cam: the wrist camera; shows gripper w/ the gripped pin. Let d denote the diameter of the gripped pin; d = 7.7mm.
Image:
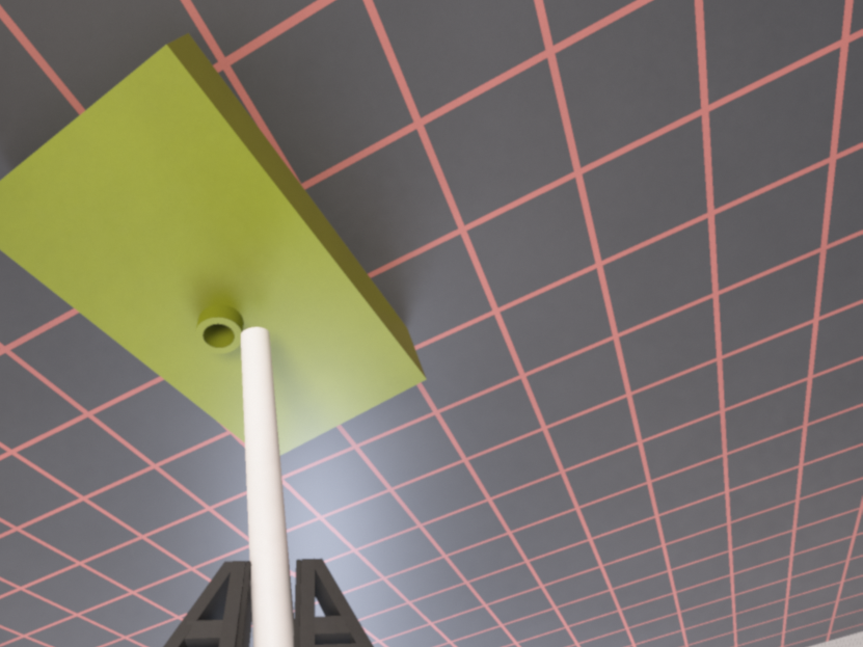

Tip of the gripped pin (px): (255, 335)
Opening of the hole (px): (218, 336)
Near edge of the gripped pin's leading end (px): (257, 327)
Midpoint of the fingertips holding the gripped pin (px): (275, 573)
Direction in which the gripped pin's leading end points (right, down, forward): [-0.16, -0.78, 0.61]
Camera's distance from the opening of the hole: 13.1 cm
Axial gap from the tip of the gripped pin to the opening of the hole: 1.5 mm
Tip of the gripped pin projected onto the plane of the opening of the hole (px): (255, 331)
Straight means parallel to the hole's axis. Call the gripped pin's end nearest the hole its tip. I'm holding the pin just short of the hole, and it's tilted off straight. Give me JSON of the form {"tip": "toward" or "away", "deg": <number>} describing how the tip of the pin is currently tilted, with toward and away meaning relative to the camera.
{"tip": "toward", "deg": 18}
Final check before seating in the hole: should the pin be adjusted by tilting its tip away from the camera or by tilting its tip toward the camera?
It should be adjusted by tilting its tip 18° away from the camera.
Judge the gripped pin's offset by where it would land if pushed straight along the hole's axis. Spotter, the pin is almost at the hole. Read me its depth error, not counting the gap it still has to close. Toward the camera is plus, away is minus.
+2.7 mm
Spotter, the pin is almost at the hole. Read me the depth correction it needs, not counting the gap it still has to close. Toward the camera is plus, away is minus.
-2.7 mm
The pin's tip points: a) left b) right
a
